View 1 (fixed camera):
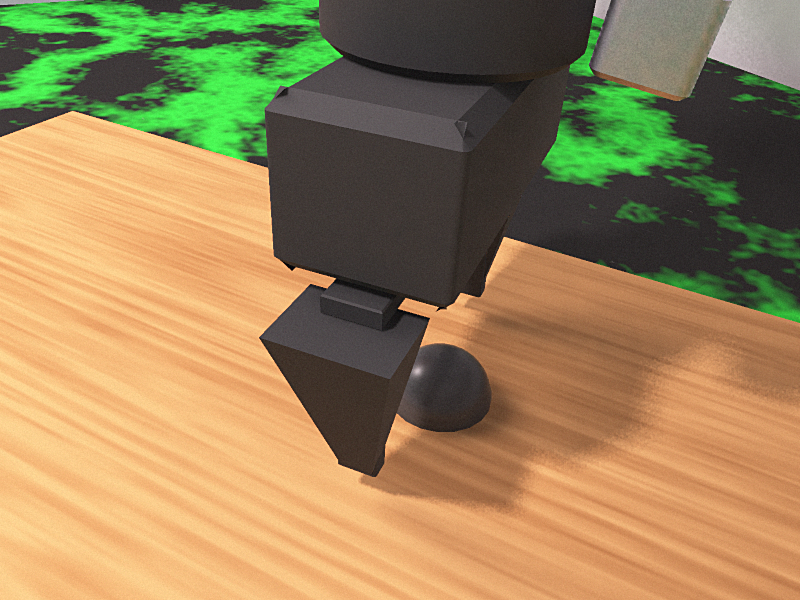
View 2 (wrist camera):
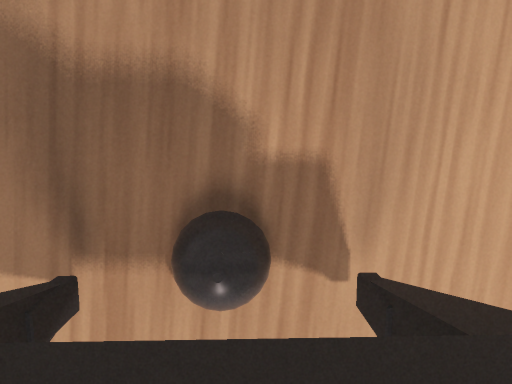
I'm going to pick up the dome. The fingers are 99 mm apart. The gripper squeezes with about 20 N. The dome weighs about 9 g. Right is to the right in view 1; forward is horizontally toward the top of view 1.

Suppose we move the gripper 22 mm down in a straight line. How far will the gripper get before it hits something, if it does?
About 13 mm
